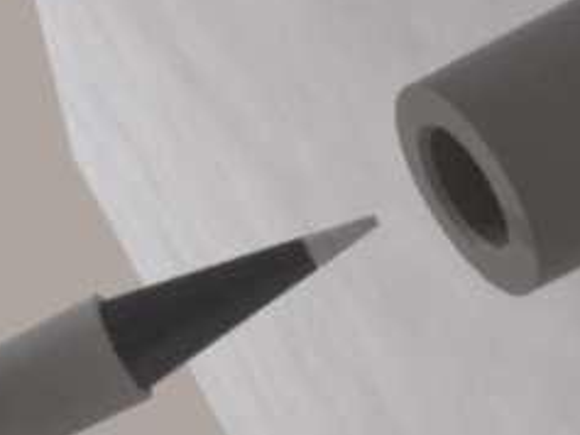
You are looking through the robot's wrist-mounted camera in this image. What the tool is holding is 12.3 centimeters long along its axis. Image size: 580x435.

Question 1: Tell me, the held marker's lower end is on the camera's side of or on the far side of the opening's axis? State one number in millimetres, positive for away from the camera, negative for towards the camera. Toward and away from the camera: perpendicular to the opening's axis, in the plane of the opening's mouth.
-0.2
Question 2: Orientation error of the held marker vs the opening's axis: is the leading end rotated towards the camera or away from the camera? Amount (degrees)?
12° towards
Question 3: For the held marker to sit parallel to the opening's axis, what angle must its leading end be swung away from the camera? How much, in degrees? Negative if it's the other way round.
12
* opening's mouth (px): (461, 191)
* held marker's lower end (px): (377, 219)
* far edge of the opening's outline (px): (441, 201)
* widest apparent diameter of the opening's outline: 138 px
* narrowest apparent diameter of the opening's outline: 47 px
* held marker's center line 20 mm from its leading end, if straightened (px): (211, 305)
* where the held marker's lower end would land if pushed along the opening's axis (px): (455, 178)
